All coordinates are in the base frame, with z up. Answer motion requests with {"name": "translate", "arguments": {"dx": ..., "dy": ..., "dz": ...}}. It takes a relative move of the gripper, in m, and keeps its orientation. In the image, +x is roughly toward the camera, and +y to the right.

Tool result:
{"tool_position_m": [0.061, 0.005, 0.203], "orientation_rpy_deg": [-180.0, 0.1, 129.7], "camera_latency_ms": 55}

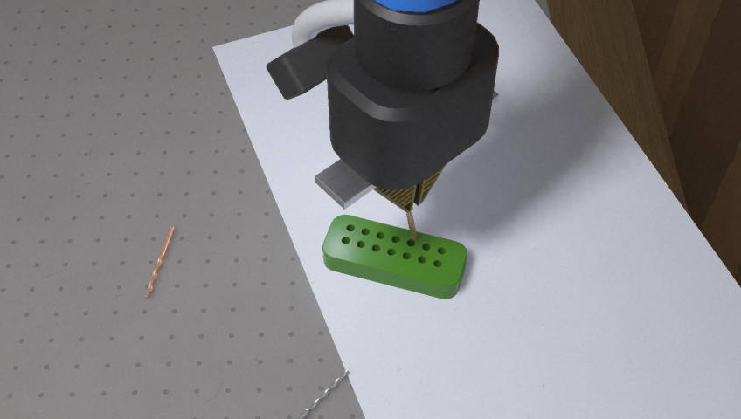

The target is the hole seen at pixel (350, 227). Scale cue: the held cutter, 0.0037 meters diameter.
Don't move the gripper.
{"name": "translate", "arguments": {"dx": 0.000, "dy": 0.000, "dz": 0.000}}
